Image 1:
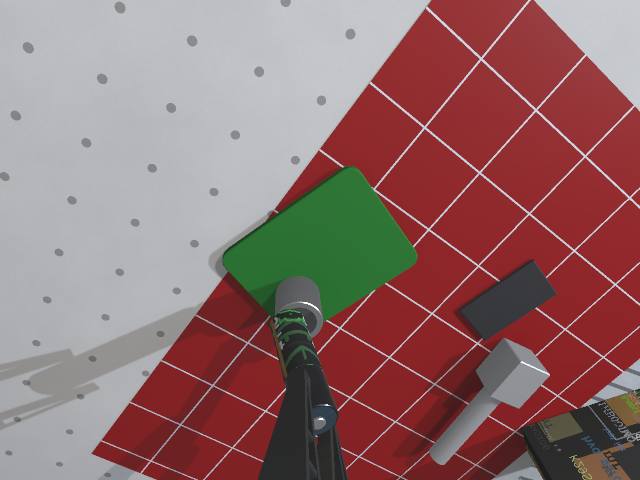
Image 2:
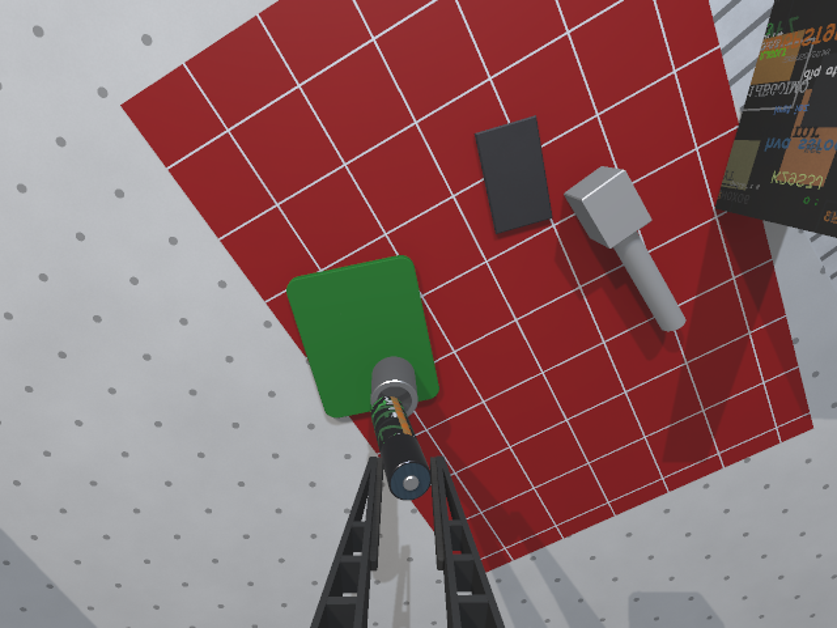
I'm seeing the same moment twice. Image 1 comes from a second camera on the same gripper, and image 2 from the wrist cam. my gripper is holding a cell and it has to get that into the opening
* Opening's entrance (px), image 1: (299, 322)
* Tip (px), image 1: (287, 322)
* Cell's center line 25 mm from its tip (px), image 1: (300, 365)
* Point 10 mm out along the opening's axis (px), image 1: (299, 337)
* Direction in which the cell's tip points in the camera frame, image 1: [-0.26, -0.48, 0.84]
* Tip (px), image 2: (387, 411)
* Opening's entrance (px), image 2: (394, 401)
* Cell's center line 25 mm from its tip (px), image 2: (397, 441)
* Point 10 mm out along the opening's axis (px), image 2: (395, 415)
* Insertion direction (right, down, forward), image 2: [-0.06, -0.36, 0.93]
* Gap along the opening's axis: 1.4 mm
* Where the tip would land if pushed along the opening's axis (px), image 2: (387, 409)
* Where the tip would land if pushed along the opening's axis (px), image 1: (287, 320)
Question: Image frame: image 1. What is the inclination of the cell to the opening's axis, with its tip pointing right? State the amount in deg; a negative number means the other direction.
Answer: -11
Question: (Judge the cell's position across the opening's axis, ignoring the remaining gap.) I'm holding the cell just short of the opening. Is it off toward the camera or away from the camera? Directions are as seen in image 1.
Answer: It's off toward the camera.
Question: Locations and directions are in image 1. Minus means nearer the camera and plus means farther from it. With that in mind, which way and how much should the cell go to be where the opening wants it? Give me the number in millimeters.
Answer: +1.3 mm
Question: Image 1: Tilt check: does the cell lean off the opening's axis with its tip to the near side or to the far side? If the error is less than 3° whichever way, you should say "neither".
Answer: Near side
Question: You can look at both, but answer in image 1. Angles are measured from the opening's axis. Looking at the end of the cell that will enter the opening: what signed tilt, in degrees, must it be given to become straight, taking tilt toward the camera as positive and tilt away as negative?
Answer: -4°
